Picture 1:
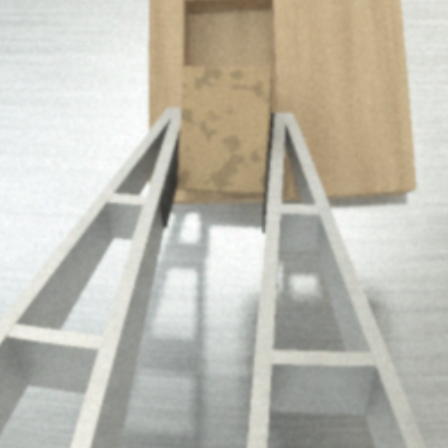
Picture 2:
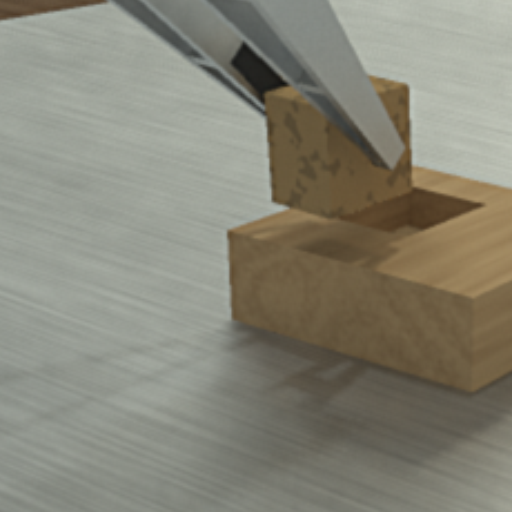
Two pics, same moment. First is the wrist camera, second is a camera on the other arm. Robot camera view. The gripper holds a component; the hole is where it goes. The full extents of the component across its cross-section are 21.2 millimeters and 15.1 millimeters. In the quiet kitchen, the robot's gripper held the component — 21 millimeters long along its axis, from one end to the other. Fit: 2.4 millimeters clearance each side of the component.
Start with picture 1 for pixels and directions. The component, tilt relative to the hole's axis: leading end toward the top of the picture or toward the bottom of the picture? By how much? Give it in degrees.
Up, 2 degrees

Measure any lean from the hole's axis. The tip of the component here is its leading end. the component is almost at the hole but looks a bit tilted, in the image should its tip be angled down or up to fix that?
its tip should be angled down.

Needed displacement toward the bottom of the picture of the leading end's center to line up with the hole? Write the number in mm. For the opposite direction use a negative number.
-20

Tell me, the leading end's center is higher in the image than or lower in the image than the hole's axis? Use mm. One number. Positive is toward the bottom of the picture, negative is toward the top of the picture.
20

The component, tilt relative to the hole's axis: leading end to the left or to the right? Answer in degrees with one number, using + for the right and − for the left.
1

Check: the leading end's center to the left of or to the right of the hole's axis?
Right

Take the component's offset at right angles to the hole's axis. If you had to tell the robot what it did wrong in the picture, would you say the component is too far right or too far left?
I'd say it's too far right.

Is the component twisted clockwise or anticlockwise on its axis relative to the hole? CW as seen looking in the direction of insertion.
Clockwise

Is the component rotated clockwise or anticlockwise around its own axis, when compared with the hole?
Clockwise
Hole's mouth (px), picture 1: (229,53)
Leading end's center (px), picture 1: (233,141)
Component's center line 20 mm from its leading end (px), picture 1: (224,129)
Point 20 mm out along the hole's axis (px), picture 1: (222,26)
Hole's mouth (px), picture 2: (407,210)
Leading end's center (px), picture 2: (343,197)
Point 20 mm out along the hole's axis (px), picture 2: (407,110)
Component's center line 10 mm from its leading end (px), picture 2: (340,145)
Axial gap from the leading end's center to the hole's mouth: 8 mm
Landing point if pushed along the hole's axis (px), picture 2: (344,236)
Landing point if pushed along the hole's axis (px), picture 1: (235,146)
